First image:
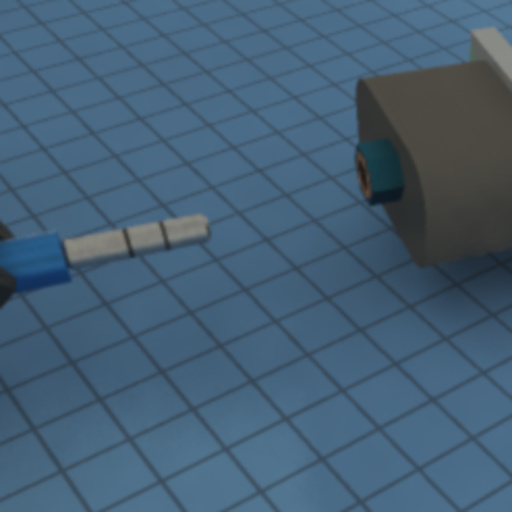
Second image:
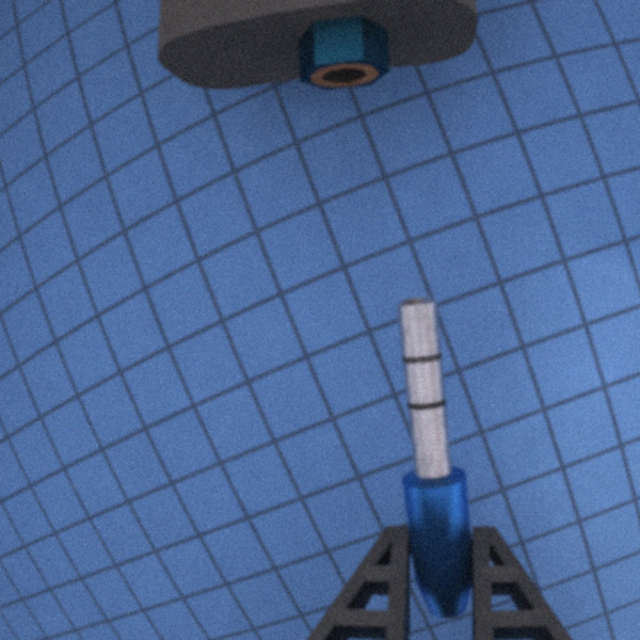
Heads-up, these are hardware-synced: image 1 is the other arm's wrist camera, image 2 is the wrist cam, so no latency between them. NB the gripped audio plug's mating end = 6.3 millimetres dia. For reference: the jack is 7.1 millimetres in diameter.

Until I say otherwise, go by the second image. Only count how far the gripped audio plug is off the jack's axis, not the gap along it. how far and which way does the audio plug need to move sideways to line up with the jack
9.0 mm left

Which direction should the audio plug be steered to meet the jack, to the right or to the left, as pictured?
It should be steered to the left.

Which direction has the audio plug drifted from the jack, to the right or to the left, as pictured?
It has drifted to the right.
